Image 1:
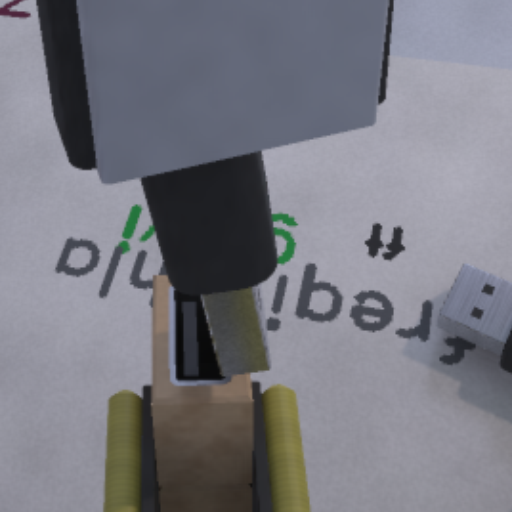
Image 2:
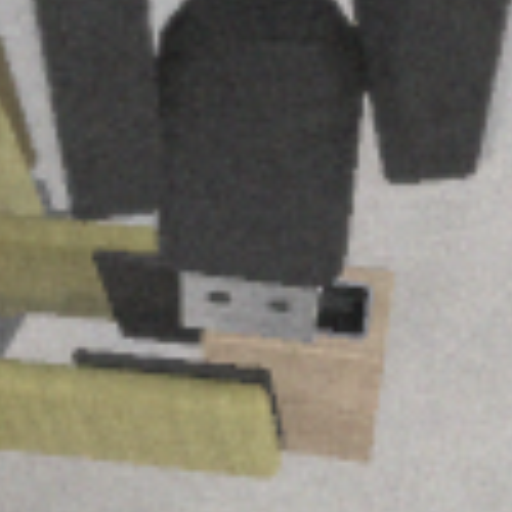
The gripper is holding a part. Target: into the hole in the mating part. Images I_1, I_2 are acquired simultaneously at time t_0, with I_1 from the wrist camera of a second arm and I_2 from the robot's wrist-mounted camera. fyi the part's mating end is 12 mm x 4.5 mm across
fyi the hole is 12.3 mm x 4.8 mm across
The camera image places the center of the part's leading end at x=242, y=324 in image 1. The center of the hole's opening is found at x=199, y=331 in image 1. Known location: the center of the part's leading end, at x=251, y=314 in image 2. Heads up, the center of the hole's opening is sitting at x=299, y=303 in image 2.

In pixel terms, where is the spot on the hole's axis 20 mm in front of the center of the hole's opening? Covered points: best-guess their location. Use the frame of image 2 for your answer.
x=303, y=206
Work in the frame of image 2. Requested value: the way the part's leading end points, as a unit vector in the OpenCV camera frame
[-0.02, 0.60, 0.80]
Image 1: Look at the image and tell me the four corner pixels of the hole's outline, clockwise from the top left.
x=174, y=287, x=220, y=285, x=226, y=379, x=175, y=381
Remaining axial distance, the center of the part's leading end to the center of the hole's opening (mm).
5.1 mm
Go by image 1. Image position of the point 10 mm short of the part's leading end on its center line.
x=224, y=246
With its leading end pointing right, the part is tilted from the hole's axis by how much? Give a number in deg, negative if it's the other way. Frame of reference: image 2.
-1
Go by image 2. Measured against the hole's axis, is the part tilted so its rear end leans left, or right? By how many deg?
1° right
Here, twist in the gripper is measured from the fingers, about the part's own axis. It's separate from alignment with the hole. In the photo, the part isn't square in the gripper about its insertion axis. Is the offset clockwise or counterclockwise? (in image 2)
Clockwise
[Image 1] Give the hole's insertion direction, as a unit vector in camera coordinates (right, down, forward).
[0.05, 0.82, 0.58]
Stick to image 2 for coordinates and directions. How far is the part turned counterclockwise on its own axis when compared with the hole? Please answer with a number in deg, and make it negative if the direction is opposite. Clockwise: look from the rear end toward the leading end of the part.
0
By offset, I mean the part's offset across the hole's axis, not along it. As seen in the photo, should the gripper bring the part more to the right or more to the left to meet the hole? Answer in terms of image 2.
It should bring it more to the right.
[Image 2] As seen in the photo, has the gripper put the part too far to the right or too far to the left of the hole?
It has put it too far to the left.
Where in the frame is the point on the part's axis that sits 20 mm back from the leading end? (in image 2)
x=256, y=184
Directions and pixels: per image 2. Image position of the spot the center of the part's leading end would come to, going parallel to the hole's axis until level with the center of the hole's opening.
x=251, y=337
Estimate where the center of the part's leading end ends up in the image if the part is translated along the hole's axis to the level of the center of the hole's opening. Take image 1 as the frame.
x=242, y=360
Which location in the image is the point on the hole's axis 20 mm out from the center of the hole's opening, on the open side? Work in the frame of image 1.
x=192, y=174
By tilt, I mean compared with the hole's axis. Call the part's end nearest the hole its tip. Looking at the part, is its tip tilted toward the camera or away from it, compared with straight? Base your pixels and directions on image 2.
toward
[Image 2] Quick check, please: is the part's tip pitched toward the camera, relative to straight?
Yes
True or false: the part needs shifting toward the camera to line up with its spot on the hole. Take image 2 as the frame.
False
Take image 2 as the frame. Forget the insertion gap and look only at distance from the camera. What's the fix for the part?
Move it away from the camera.
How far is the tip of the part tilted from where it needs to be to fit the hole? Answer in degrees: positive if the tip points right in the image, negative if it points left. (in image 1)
+9°
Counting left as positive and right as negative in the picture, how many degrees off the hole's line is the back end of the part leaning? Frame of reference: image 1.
9°
